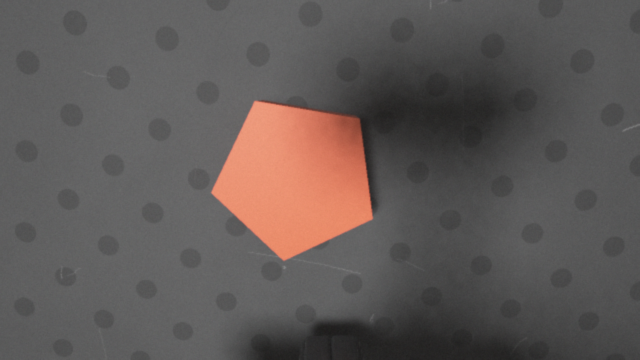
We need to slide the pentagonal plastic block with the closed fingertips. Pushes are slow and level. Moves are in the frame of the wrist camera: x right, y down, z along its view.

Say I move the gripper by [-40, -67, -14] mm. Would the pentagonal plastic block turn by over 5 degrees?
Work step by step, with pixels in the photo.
The push goes from [331, 357] to [218, 183].
In the photo, it goes mostly up.
The center of mass is at [298, 175].
The push's line passes left of the center of mass.
Pushing up, left of the center of mass, turns it clockwise.
Answer: Yes.

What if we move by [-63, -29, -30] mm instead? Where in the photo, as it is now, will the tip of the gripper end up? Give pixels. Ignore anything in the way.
[129, 305]
